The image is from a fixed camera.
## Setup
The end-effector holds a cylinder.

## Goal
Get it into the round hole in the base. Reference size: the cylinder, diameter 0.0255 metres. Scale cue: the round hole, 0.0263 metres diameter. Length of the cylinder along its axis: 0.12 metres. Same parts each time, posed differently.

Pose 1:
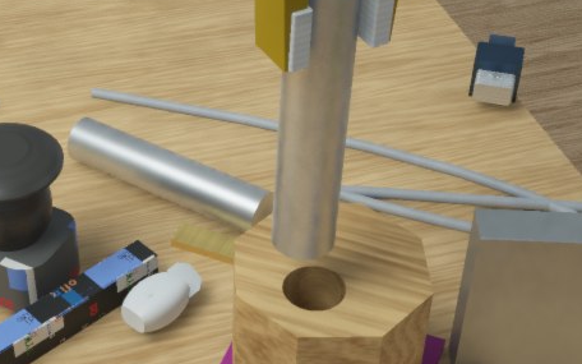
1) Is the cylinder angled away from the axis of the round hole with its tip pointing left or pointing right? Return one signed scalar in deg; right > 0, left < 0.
-1
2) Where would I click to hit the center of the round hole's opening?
[314, 288]

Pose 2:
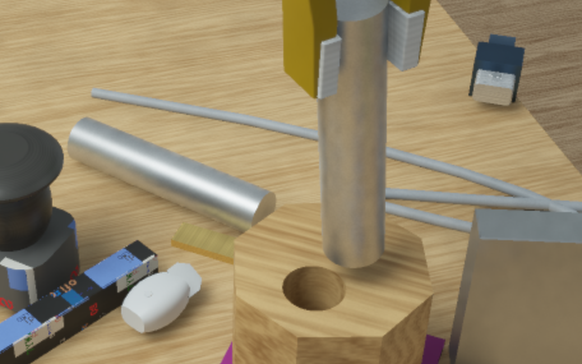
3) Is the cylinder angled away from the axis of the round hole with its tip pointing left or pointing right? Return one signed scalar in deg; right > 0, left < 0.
5
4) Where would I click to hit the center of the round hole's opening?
[314, 288]

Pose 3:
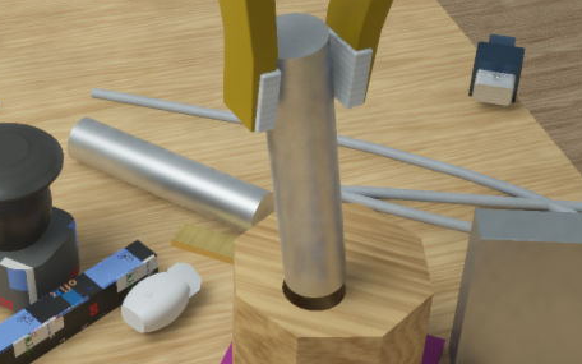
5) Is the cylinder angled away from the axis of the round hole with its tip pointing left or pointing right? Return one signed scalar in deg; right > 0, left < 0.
7
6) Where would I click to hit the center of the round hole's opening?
[314, 288]

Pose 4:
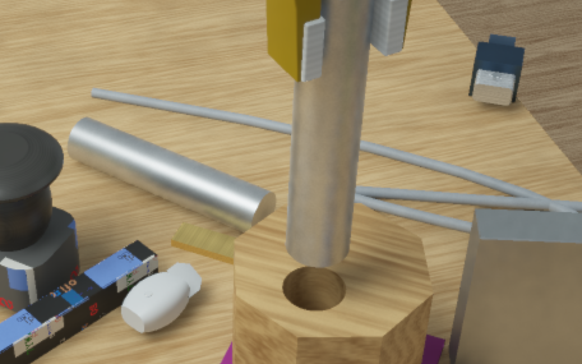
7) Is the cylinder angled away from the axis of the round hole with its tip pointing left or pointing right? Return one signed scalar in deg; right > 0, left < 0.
0
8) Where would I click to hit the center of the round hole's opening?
[314, 288]

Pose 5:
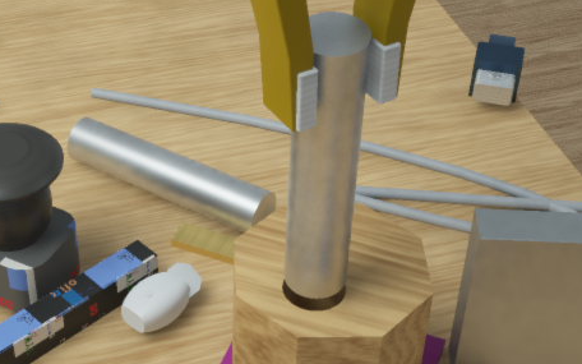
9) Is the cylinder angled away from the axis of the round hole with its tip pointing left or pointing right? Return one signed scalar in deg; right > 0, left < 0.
0
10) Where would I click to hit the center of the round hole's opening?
[314, 288]

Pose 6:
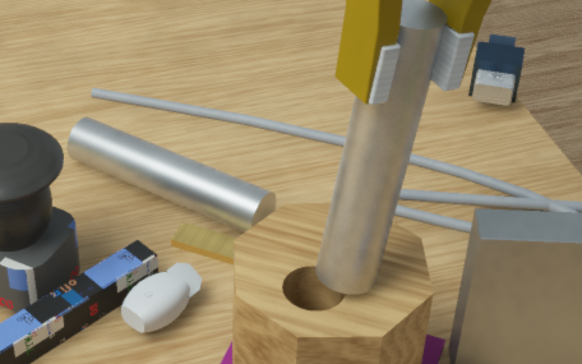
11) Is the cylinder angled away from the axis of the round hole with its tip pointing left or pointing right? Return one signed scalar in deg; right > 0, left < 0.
-7
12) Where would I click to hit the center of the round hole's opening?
[314, 288]
